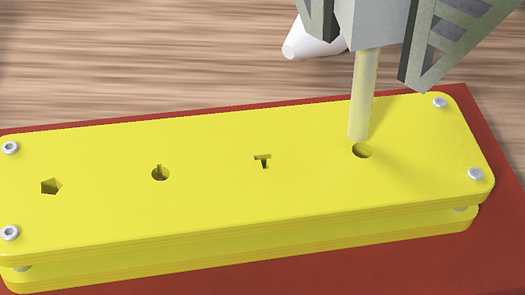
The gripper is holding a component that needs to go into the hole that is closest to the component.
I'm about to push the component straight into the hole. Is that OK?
Not yet. Tilt the component's top 5.8 degrees right and 4.4 degrees away from the camera, pivoting on its tip. Move the component 2.3 mm right and 2.1 mm toward the camera. Then slide it straight in.
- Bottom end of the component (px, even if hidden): [357, 136]
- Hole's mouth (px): [362, 150]
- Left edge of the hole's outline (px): [352, 147]
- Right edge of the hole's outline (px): [372, 153]
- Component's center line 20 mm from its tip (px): [364, 82]
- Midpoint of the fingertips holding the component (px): [367, 57]
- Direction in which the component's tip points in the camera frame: [0.05, 0.55, 0.84]
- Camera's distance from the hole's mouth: 17.6 cm
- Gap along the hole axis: 2.3 mm
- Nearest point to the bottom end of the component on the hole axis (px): [364, 144]
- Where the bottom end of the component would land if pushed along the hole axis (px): [355, 142]
